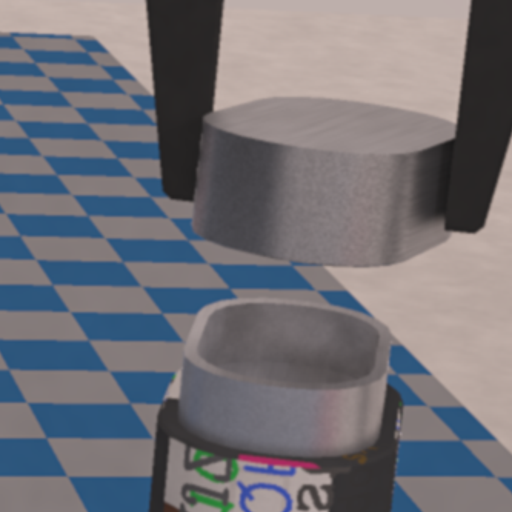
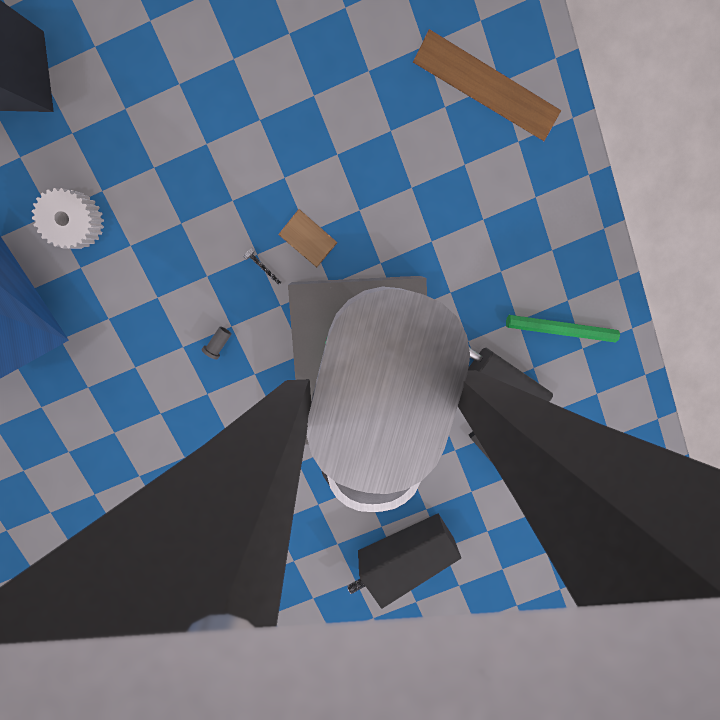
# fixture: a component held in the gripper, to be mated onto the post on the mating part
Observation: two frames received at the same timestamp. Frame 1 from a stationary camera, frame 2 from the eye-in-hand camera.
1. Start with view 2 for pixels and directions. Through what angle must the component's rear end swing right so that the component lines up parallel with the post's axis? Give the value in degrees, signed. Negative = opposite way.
-1

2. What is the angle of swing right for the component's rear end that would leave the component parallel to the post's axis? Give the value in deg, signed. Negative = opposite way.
-1

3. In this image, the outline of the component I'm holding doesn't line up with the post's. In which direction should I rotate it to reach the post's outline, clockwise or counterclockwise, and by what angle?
Counterclockwise, 17°.

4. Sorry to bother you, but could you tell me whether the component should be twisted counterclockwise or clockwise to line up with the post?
Counterclockwise

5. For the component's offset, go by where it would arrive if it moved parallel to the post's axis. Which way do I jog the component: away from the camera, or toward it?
away

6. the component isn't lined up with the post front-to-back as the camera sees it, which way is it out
forward, toward the camera

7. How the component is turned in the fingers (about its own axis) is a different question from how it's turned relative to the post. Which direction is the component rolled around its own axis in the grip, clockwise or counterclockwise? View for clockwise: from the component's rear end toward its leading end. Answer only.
clockwise

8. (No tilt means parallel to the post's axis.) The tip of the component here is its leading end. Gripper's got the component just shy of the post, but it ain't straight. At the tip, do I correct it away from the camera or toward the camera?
Toward

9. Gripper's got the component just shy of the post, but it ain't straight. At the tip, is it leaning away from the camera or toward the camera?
Away
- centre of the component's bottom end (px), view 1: (323, 231)
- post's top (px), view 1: (289, 341)
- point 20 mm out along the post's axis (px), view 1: (302, 219)
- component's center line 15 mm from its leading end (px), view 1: (334, 143)
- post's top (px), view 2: (373, 444)
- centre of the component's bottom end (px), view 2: (381, 379)
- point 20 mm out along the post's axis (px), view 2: (378, 473)
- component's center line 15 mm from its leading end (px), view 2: (386, 392)
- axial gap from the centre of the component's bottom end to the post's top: 11.9 mm
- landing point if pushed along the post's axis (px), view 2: (378, 369)
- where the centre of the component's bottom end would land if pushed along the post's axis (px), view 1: (316, 300)

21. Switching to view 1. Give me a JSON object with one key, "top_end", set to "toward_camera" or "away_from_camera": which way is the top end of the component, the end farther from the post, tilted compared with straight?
{"top_end": "away_from_camera"}

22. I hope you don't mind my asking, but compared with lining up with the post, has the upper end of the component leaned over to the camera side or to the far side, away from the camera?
Far side
